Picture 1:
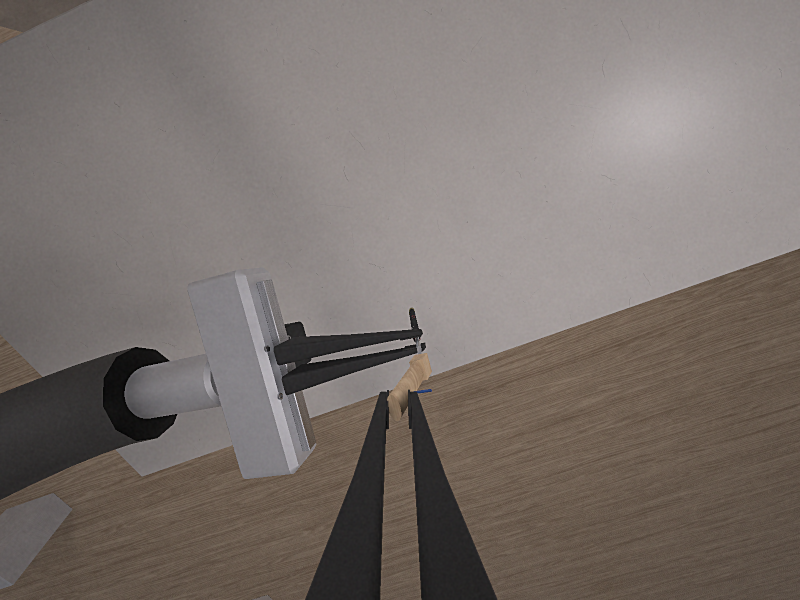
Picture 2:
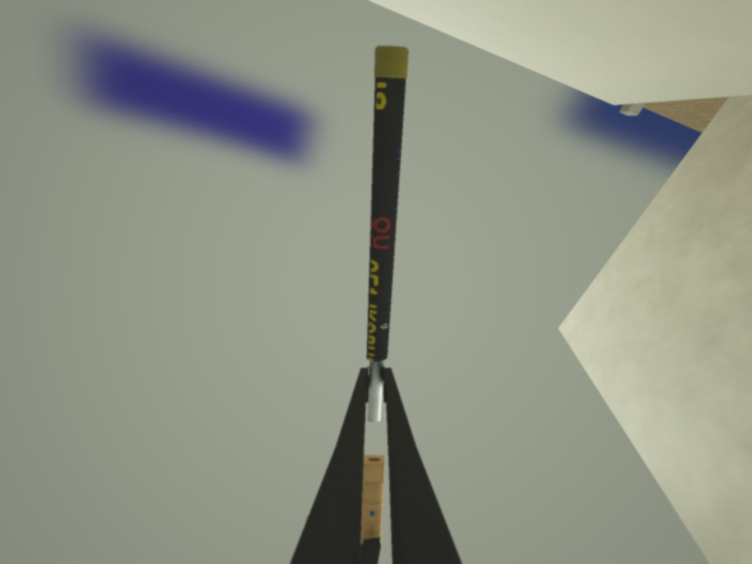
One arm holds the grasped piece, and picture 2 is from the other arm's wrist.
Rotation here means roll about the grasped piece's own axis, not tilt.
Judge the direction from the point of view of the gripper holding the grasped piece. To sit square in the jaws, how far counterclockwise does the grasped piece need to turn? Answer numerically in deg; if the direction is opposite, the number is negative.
-15

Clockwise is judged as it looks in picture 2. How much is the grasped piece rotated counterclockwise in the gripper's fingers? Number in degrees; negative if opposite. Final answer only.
-15

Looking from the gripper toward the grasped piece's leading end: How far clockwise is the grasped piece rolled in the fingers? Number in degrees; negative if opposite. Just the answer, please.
-15

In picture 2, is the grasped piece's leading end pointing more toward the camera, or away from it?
toward

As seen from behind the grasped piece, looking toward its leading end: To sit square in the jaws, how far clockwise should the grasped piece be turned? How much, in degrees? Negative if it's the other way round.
15
